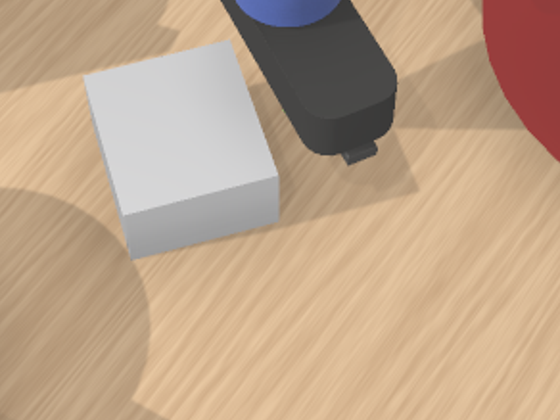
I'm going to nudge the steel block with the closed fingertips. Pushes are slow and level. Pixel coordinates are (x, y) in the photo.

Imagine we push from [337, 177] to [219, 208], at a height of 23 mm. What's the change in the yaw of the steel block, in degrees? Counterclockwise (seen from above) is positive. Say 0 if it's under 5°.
-26
